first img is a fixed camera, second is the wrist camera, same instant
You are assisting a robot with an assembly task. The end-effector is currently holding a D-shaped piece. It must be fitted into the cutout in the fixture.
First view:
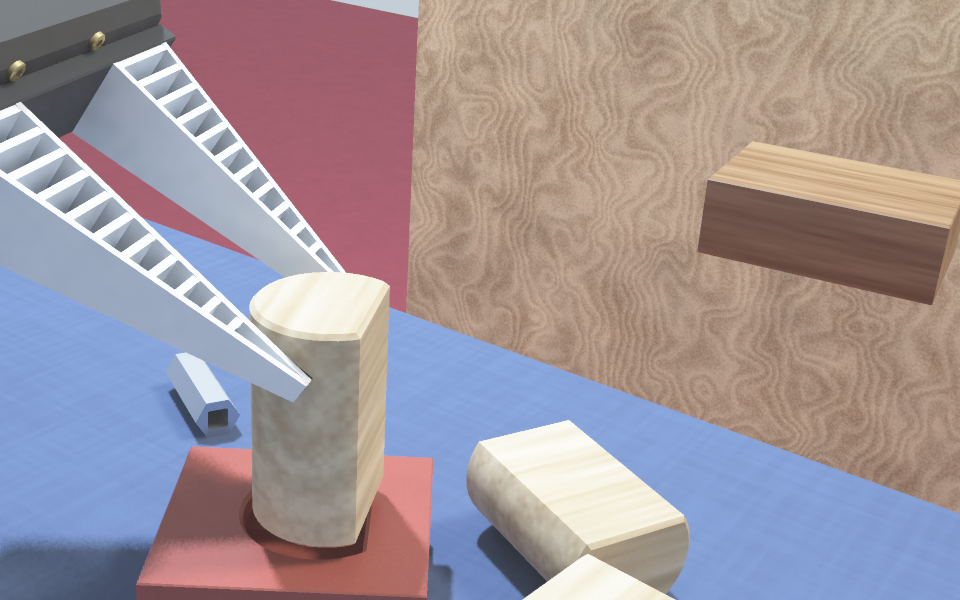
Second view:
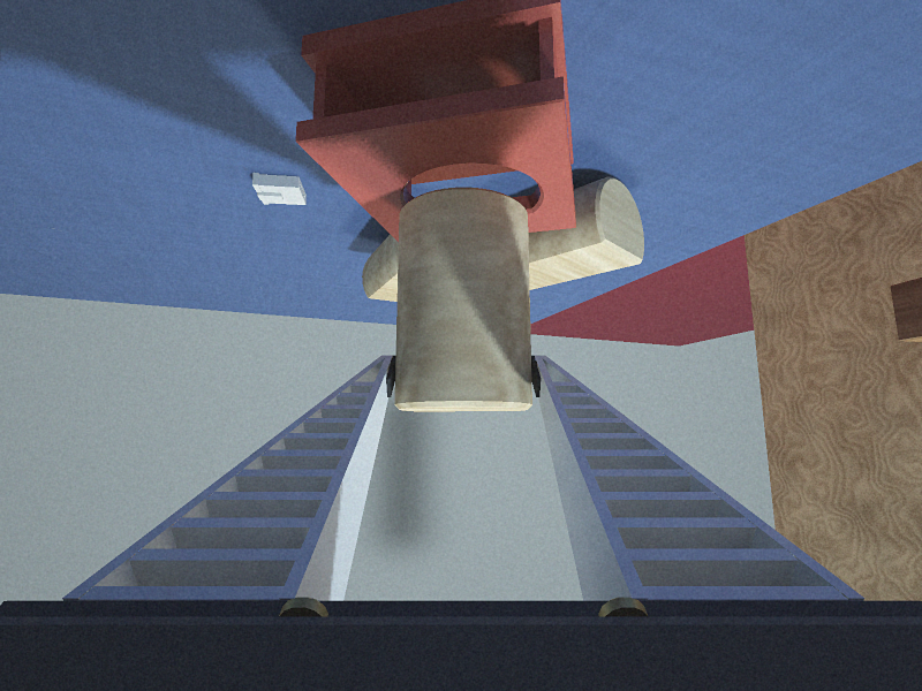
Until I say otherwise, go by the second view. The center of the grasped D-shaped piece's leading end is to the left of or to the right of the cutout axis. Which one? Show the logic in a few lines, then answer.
Tip at (463, 215), cutout at (471, 200)
Gap along the axis ≈ 3.5 mm
Pushed straight in, it lands at (463, 204)
Its miss has a component of 8.3 px to the left
Scale that way ≈ 3.36 px/mm
Offset = 8.3 / 3.36 = 2.5 mm
So: Left
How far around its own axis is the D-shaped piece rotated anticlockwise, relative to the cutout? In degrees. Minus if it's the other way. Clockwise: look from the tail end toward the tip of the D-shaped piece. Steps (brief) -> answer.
Across its tip, its midline runs from (404, 218) to (523, 213)
Matched to the cutout, that would run from (407, 222) to (522, 209)
So it's rolled about 9° clockwise
So: -9
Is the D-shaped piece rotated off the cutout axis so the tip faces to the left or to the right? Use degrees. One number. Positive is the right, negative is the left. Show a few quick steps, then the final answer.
Tip at (463, 215)
50 mm back along its center line: (463, 382)
If it were straight, that would be at (463, 382)
The difference has a component of 0.0 px to the left
At about 3.55 px/mm, that's 0.0 / 3.55 = 0.0 mm
Its tail end leans asin(0.0 / 50) = 0° that way
So: 0
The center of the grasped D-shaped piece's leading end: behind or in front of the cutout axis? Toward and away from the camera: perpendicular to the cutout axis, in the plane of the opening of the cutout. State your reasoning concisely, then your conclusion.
The second view: tip at (463, 215), cutout at (471, 200)
The first view: tip at (328, 506), cutout at (321, 510)
Let g be the gap along the axis, d the offset away from the second view's camera, and s the offset to the right in the second view
s ≈ -2.5 mm
In the second view it looks 4.3 mm out along the axis: 0.9 g + 0.44 d = 4.3
In the first view it looks 1.7 mm across the axis (right is positive): 0.94 d + 0.34 s = 1.7
Solving: g = 3.5 mm, d = 2.7 mm
So: Behind
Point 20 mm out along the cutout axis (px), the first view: (322, 444)
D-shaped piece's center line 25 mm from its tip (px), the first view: (329, 421)
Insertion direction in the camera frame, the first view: [-0.06, 0.91, 0.41]
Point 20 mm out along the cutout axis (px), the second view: (471, 265)
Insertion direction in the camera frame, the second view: [0.00, -0.98, 0.18]
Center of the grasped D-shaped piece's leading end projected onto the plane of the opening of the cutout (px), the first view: (328, 517)
